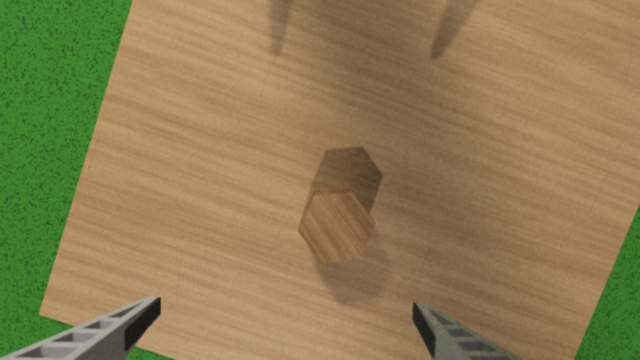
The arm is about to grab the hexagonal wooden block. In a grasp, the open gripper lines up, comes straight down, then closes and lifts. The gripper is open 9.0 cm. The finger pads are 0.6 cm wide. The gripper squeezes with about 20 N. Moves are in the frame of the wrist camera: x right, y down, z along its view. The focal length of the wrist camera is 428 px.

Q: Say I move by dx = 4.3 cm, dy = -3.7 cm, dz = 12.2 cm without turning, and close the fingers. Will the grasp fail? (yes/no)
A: yes

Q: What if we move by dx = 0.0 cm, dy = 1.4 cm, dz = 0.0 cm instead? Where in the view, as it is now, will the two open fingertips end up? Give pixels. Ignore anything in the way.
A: (161, 343) and (412, 348)

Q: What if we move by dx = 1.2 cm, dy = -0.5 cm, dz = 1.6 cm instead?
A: (205, 282) and (433, 287)

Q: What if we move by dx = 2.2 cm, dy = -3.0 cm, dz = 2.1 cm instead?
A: (233, 215) and (454, 220)
